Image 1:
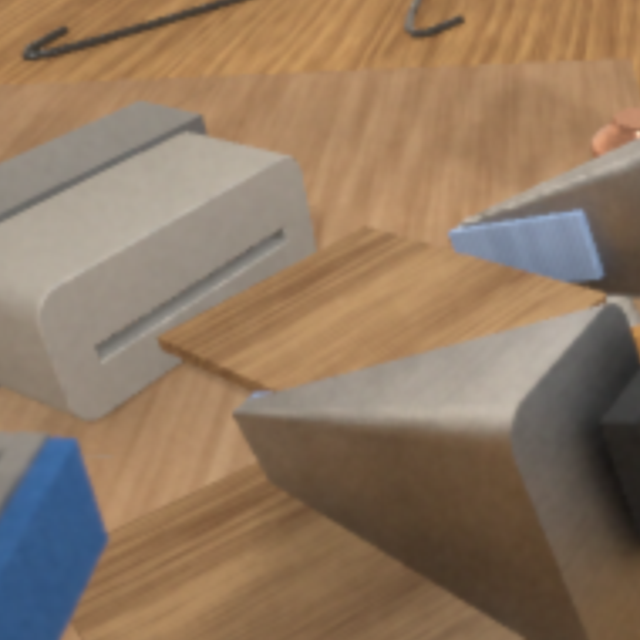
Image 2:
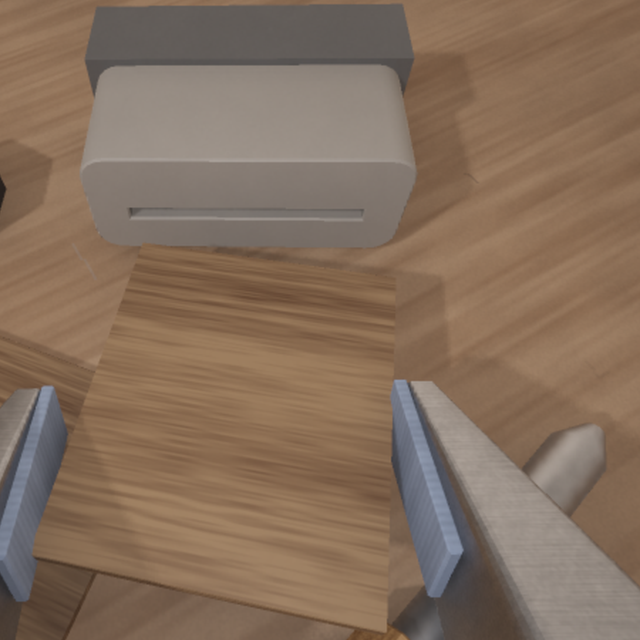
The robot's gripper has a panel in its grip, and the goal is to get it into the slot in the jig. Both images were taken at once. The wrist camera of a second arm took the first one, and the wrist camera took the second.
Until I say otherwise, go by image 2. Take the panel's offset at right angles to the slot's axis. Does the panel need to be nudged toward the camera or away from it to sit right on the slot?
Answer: Away from it
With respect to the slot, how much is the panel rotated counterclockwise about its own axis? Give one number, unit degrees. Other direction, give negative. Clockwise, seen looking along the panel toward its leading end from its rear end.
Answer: 0
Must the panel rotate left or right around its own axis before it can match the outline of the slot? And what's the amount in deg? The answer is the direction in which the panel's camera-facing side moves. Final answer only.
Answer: 0 degrees
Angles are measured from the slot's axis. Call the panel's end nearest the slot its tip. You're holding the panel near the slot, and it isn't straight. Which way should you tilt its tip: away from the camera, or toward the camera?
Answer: toward
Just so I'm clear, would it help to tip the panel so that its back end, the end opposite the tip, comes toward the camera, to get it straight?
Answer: No
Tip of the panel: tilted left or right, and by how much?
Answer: Right by 9°
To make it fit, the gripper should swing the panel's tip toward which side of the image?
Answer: Left
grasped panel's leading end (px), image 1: x=270, y=283
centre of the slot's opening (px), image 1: x=200, y=289
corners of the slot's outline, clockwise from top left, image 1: x=96, y=347, x=284, y=228, x=287, y=241, x=101, y=361
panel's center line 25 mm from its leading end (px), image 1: x=341, y=308
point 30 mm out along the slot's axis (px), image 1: x=298, y=321
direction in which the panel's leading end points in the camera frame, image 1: [-0.77, -0.30, 0.57]
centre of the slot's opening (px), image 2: x=245, y=214
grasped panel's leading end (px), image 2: x=265, y=263
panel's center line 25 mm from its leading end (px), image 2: x=248, y=350
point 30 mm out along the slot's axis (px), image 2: x=244, y=313
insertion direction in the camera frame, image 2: [0.03, -0.86, 0.51]
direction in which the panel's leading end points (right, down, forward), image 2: [0.20, -0.80, 0.57]
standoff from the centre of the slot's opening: 18.5 mm
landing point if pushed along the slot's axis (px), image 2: x=264, y=204
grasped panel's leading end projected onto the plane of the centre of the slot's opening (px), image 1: x=210, y=265
